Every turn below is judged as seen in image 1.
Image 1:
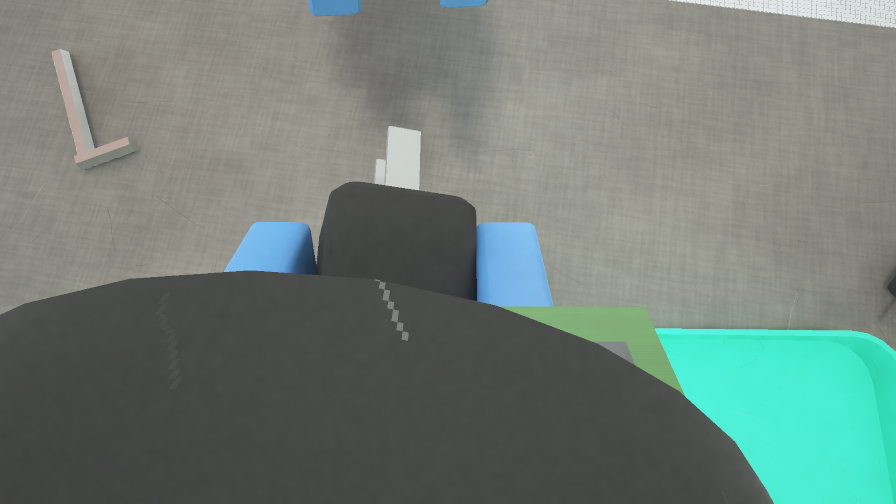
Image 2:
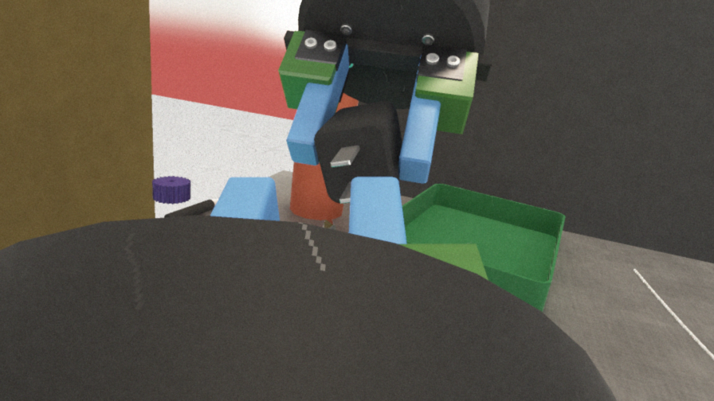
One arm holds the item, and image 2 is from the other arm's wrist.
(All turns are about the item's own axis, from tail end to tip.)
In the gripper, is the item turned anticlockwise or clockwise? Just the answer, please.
Clockwise
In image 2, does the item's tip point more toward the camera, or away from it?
Toward
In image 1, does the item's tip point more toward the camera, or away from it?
Away
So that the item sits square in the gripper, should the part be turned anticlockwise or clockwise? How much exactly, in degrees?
18 deg anticlockwise
